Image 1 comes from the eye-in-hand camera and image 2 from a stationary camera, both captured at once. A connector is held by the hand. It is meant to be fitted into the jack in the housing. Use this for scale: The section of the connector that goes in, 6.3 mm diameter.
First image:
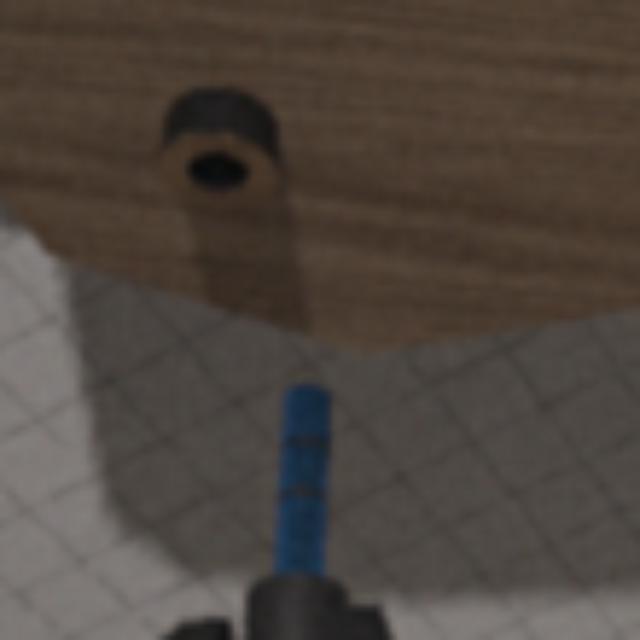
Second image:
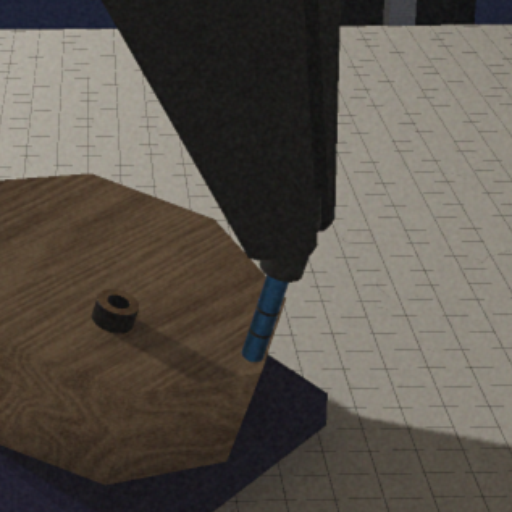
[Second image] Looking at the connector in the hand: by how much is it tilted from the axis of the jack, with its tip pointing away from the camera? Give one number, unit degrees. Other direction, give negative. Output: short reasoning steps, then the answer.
If it were straight, the connector would be seen about 56° from end-on
It's seen about 56° from end-on
Its back end leans 56 - 56 = 0°
Answer: 0
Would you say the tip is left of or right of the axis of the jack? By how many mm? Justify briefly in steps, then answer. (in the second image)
Tip at (251, 357), jack at (118, 301)
Gap along the axis ≈ 1.1 mm
Pushed straight in, it lands at (250, 361)
Its miss has a component of 144.0 px right
Scale that way ≈ 3.58 px/mm
Offset = 144.0 / 3.58 = 40.2 mm
Answer: right, 40.2 mm
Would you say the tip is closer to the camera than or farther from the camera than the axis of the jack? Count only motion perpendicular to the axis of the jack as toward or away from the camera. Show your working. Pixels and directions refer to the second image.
The second image: tip at (251, 357), jack at (118, 301)
The first image: tip at (307, 392), jack at (218, 172)
Let g be the gap along the axis, d the offset away from the second image's camera, and s the offset to the right in the second image
s ≈ 40.2 mm
In the second image it looks -3.5 mm out along the axis: 0.83 g + 0.55 d - 0.03 s = -3.5
In the first image it looks 13.4 mm across the axis (right is positive): 0.89 d + 0.46 s = 13.4
Solving: g = 1.0 mm, d = -5.7 mm
Answer: closer
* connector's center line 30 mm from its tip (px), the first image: (297, 597)
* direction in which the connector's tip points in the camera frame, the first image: [-0.06, -0.83, 0.55]
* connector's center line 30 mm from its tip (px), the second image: (281, 269)
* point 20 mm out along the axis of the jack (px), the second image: (137, 244)
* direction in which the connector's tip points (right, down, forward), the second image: [-0.23, 0.82, 0.53]
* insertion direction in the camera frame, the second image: [-0.27, 0.80, 0.54]
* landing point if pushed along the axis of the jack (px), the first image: (308, 385)
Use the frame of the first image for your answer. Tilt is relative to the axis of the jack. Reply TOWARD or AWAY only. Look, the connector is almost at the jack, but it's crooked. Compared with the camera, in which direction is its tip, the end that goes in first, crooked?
AWAY
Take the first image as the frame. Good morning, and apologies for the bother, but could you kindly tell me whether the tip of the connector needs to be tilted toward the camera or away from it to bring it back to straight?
Toward
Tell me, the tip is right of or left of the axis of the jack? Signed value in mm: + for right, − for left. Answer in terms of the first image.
11.7
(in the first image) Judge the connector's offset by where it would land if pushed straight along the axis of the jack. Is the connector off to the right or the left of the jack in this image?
The right
